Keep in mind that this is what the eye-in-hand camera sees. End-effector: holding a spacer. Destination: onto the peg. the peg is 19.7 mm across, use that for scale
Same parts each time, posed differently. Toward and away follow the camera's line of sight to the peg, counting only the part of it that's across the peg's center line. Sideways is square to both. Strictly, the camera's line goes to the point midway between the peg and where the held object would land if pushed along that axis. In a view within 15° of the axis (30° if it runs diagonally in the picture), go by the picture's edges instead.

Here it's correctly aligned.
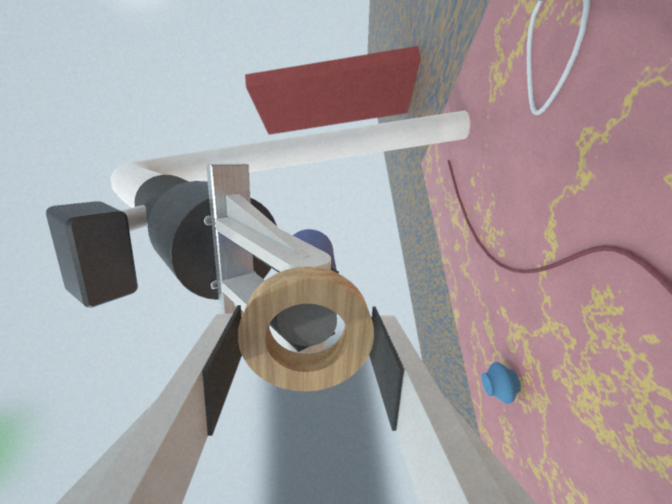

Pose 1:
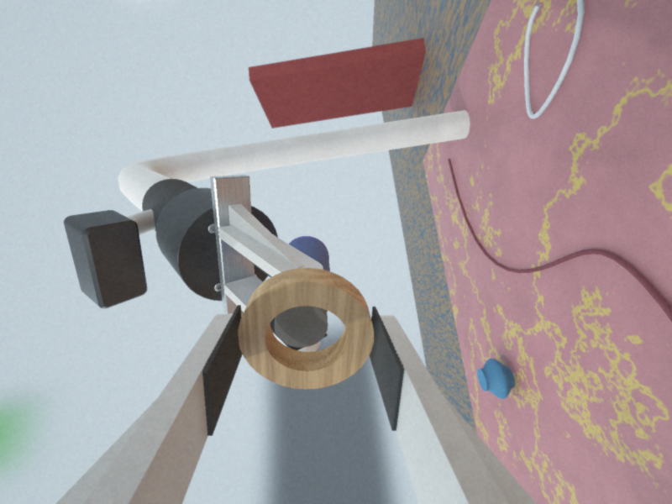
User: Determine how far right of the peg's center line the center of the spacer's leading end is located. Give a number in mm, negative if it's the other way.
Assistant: 2.3
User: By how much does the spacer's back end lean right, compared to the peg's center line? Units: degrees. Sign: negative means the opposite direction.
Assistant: -1
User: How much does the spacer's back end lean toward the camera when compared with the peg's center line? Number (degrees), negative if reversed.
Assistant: -2
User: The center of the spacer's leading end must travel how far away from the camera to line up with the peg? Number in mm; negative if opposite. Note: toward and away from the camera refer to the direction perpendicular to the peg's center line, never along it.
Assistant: 8.5

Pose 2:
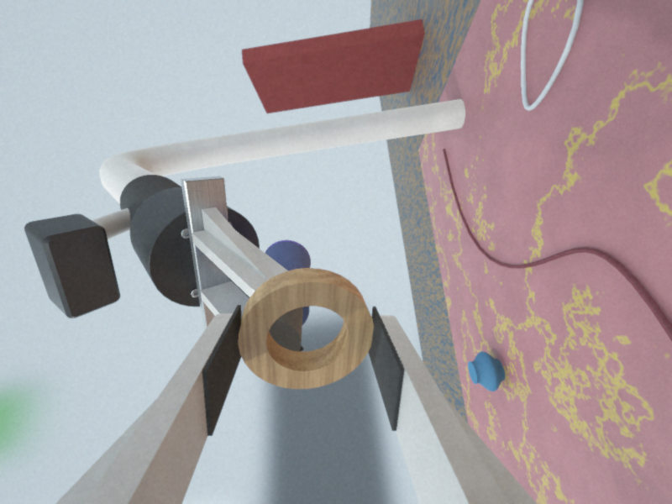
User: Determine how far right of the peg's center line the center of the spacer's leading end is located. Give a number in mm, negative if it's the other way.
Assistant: 10.4
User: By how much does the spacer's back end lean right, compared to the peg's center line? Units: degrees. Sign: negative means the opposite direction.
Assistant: 5
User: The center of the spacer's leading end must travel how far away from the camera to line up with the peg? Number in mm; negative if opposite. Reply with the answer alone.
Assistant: 12.4

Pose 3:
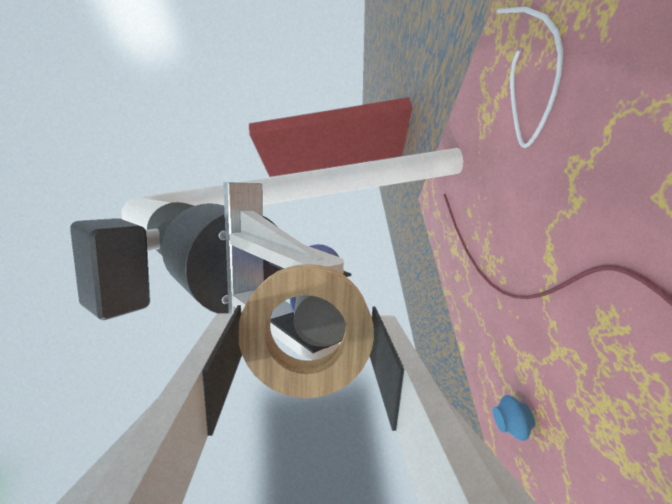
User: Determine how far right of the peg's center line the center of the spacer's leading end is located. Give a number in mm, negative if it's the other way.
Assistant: -4.8
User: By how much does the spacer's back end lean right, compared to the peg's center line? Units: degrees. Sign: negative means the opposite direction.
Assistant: -3
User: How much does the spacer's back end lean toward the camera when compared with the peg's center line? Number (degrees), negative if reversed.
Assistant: 6
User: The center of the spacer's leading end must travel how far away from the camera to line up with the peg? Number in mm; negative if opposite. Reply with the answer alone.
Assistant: -0.1

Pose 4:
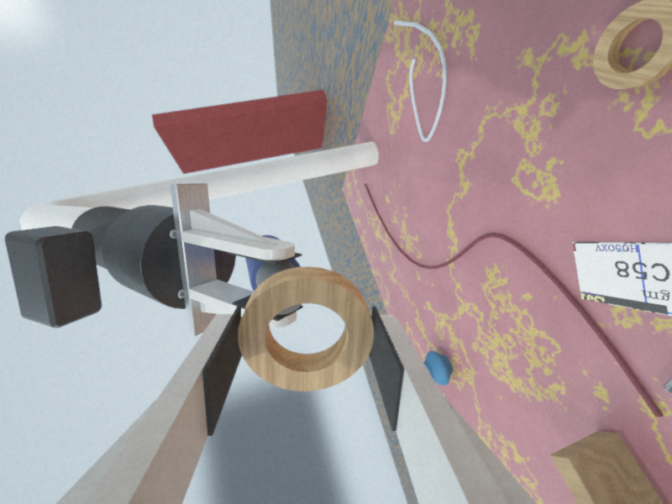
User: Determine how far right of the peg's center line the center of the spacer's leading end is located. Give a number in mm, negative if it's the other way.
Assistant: 3.0
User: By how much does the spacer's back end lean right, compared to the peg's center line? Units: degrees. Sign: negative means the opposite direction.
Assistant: -16
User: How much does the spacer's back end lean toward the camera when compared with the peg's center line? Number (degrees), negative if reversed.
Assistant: -1

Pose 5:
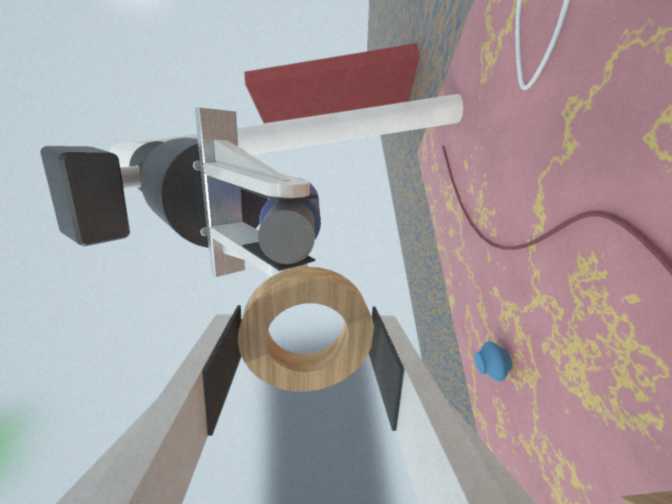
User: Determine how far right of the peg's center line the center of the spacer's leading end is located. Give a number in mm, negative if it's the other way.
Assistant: 9.9
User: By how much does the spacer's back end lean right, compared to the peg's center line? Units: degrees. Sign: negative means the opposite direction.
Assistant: 4
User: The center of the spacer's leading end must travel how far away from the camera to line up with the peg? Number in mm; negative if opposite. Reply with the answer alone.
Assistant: -22.7

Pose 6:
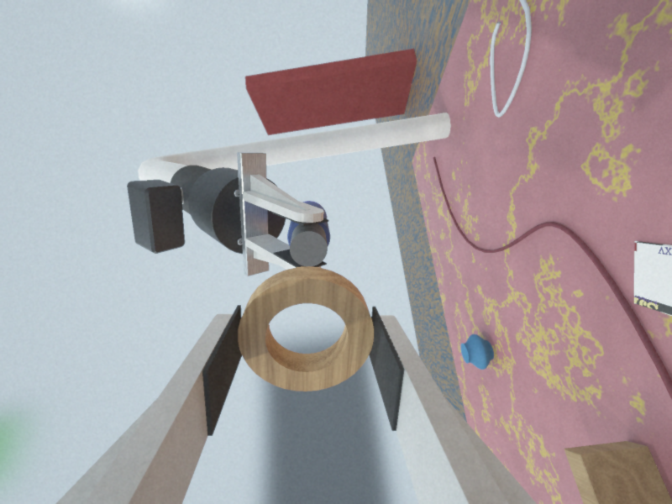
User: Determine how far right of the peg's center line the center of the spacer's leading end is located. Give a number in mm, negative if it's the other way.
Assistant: 0.2
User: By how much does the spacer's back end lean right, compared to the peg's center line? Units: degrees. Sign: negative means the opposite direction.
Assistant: 0
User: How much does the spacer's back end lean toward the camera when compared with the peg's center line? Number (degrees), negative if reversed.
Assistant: 0
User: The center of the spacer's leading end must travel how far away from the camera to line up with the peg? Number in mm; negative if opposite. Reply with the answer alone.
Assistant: -2.3

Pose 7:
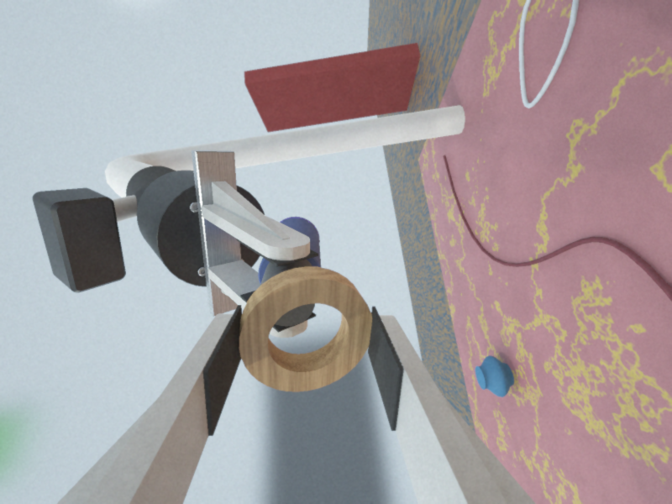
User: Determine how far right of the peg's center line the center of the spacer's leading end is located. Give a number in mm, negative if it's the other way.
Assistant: 6.9
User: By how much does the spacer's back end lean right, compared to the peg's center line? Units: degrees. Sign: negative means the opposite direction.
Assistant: 11
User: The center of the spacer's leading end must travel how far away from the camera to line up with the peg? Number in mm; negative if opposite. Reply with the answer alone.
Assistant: -4.2
